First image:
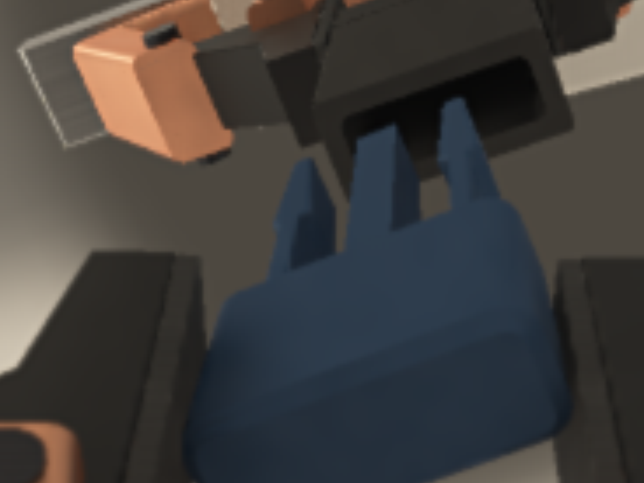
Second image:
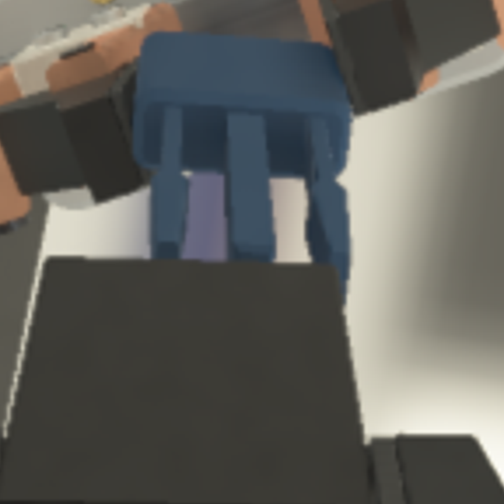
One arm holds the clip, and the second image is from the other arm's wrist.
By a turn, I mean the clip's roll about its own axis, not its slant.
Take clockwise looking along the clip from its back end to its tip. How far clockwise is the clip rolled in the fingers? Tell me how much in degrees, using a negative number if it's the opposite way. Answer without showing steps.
-24
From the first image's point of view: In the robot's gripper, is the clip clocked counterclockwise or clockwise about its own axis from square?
counterclockwise
